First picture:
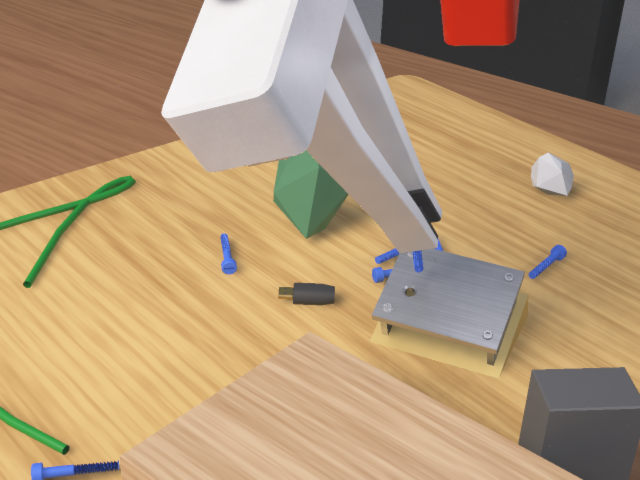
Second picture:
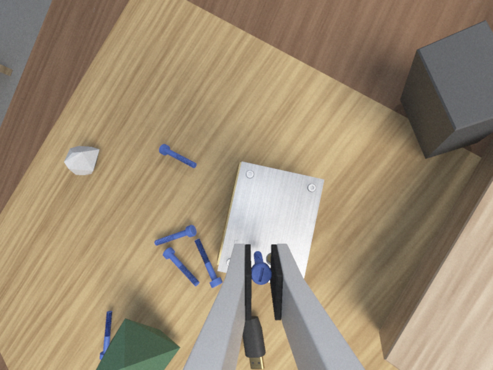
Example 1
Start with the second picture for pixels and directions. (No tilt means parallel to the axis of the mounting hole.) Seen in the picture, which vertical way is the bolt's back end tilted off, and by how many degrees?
Down, 2°
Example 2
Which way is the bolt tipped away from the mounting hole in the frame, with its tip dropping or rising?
rising
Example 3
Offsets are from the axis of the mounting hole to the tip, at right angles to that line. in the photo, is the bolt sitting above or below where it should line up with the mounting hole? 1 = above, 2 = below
1
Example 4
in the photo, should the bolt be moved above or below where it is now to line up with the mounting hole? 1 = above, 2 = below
2
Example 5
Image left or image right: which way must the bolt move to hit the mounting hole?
Image right
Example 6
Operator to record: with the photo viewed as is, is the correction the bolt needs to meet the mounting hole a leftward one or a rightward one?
Rightward
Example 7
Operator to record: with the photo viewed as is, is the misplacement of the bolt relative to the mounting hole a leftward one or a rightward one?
Leftward
